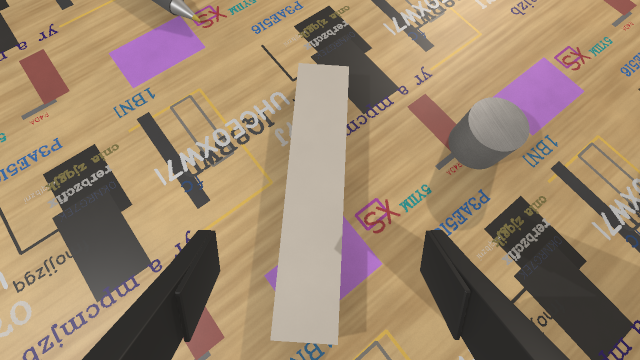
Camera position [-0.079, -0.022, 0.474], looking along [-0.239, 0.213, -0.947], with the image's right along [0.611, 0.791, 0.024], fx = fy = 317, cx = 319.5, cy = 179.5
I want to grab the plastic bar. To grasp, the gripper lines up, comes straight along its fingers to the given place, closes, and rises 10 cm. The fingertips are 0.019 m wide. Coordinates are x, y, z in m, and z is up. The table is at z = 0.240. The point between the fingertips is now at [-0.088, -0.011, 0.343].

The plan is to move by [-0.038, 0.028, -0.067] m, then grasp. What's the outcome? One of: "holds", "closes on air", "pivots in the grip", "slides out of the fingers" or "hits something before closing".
closes on air
